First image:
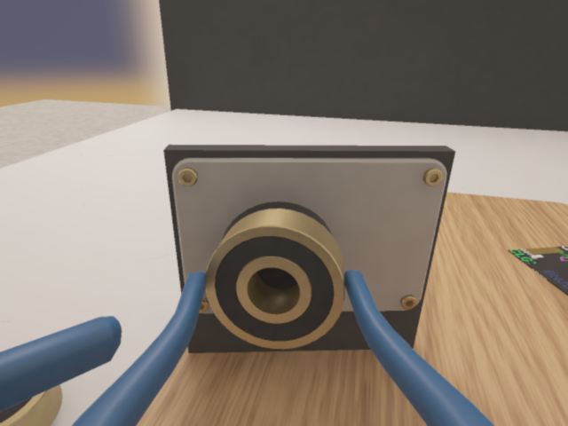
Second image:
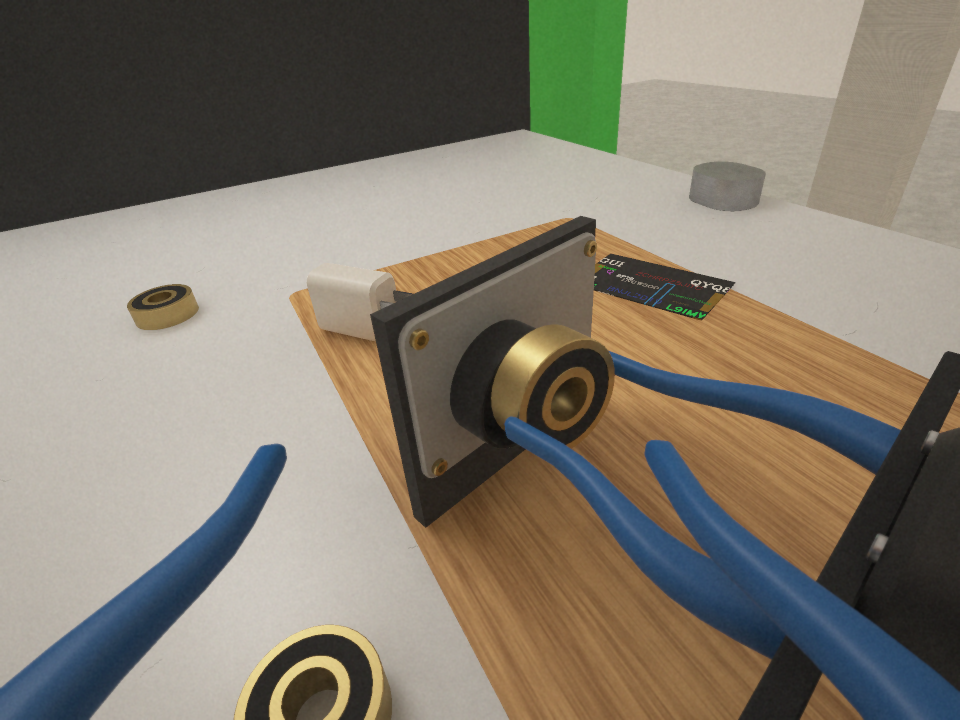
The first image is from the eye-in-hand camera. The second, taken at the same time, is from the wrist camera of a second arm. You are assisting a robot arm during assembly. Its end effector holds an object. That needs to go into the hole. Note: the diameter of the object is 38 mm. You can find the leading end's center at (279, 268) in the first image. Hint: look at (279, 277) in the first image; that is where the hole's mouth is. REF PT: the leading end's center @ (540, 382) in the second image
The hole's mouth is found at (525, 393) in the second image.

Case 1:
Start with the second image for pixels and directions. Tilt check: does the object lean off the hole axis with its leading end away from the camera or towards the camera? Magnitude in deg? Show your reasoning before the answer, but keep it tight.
Leading end at (540, 382)
10 mm back along its center line: (562, 395)
If it were straight, that would be at (566, 395)
The difference has a component of 2.9 px towards the camera
At about 1.61 px/mm, that's 2.9 / 1.61 = 1.8 mm
Its back end leans asin(1.8 / 10) = 10° that way, so its leading end points away from the camera
Final answer: Away, 10°
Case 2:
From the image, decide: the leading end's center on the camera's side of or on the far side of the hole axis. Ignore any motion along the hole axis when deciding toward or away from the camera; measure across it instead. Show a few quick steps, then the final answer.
The second image: leading end at (540, 382), hole at (525, 393)
The first image: leading end at (279, 268), hole at (279, 277)
Let g be the gap along the axis, d the offset away from the second image's camera, and s the offset downward in the second image
s ≈ -5.4 mm
In the second image it looks 2.5 mm out along the axis: 0.85 g + 0.53 d + 0.01 s = 2.5
In the first image it looks 0.4 mm across the axis (right is positive): 0.65 d - 0.76 s = 0.4
Solving: g = 6.6 mm, d = -5.7 mm
Final answer: Camera's side
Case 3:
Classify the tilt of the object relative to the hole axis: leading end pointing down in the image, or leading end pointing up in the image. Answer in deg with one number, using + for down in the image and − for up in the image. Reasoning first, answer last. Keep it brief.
Leading end at (540, 382)
10 mm back along its center line: (562, 395)
If it were straight, that would be at (566, 395)
The difference has a component of 1.9 px down in the image
At about 3.33 px/mm, that's 1.9 / 3.33 = 0.6 mm
Its back end leans asin(0.6 / 10) = 3° that way, so its leading end points up in the image
Final answer: -3
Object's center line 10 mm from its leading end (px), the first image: (275, 285)
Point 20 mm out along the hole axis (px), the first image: (281, 319)
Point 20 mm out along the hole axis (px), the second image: (574, 419)
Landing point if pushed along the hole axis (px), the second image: (525, 373)
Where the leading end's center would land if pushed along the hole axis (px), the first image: (279, 256)
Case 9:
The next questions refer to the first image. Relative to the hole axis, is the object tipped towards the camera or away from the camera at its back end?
Towards
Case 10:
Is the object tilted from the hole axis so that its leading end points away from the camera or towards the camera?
Away
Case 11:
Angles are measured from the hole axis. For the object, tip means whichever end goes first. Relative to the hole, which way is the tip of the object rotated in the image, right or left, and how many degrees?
Right, 9 degrees
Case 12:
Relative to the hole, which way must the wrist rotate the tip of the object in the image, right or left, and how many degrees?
Left, 9 degrees
